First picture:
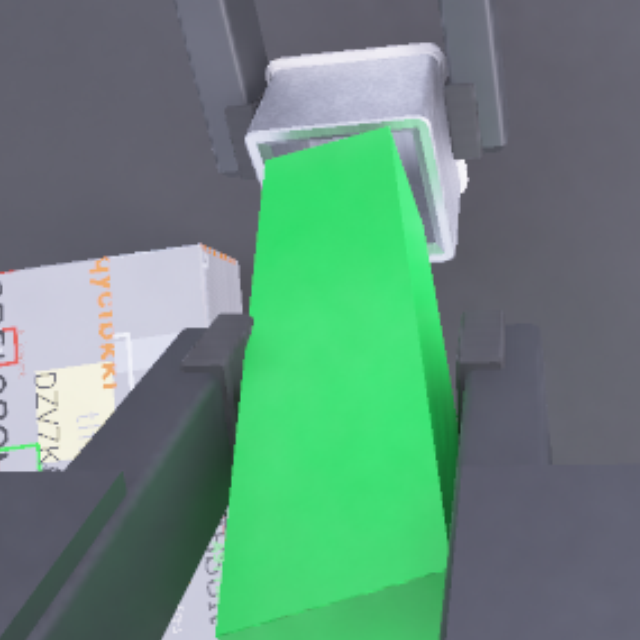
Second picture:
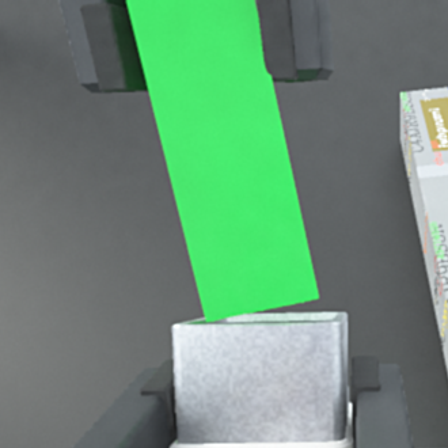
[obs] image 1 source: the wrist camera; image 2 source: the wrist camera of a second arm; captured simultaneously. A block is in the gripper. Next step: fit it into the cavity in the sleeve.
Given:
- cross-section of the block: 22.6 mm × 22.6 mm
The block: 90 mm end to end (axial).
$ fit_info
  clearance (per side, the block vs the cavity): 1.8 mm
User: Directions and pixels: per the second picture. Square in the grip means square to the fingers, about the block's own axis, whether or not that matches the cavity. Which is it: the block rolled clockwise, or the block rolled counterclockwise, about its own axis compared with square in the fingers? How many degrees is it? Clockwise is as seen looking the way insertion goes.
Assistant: 11° counterclockwise

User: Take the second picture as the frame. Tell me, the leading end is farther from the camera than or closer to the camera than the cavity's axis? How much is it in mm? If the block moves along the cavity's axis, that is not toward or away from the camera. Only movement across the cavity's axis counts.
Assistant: 3.6 mm closer

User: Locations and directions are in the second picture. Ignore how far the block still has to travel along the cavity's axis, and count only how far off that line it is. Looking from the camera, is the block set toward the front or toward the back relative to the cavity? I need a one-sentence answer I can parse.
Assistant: It is set toward the front.

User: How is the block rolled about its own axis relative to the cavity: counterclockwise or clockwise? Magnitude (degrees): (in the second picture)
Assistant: 5° counterclockwise

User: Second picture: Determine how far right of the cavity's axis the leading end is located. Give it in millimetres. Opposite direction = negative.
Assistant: -0.5

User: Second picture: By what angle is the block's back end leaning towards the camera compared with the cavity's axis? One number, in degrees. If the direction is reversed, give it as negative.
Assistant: 1

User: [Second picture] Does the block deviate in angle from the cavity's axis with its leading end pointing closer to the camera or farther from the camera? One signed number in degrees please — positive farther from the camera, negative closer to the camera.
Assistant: 1

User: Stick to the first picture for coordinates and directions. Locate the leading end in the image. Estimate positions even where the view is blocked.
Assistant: [347, 194]

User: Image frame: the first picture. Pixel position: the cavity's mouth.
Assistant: [355, 201]

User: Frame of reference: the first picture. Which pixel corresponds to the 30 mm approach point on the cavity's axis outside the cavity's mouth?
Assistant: [330, 311]

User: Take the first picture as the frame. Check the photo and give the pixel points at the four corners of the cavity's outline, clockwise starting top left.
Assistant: [267, 149], [410, 135], [435, 248], [306, 259]

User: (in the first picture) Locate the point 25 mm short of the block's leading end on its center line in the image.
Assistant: [351, 275]

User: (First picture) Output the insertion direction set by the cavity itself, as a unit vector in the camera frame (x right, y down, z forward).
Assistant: [-0.01, -0.65, 0.76]

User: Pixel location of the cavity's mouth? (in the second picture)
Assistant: [270, 317]

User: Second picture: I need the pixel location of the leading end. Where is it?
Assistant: [267, 305]

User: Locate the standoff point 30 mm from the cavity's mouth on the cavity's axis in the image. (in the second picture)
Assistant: [265, 183]

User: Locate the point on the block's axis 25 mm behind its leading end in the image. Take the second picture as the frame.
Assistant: [241, 191]

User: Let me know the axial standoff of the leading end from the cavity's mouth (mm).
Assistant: 2.9

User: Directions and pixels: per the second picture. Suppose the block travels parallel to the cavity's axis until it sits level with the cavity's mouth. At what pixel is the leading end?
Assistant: [268, 319]

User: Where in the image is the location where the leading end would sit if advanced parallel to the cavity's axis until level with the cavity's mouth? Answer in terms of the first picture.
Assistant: [350, 185]

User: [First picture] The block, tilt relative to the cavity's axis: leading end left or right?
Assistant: left

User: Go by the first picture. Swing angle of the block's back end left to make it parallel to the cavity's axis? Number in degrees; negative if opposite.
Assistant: 8
